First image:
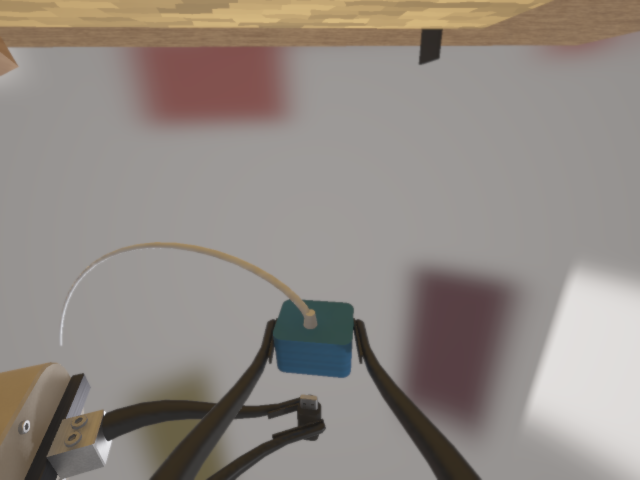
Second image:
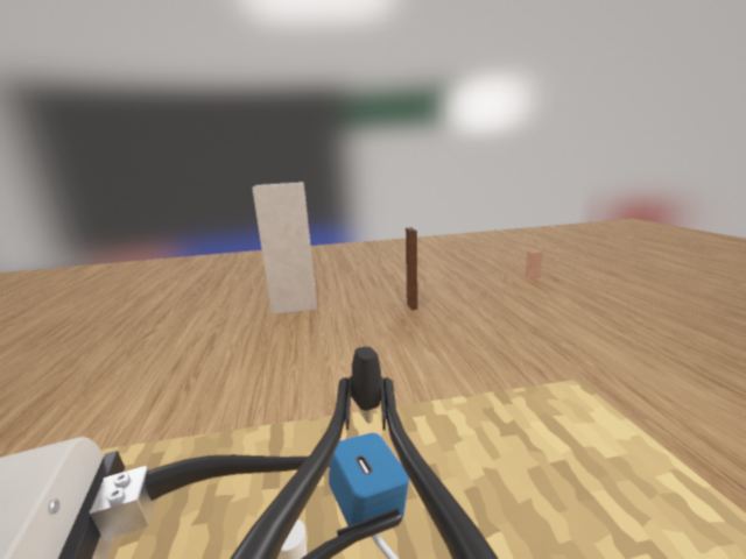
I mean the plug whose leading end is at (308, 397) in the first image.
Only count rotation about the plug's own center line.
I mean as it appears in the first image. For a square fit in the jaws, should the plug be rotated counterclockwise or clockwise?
counterclockwise

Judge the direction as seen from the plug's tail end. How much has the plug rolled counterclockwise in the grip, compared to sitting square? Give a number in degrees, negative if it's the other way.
26
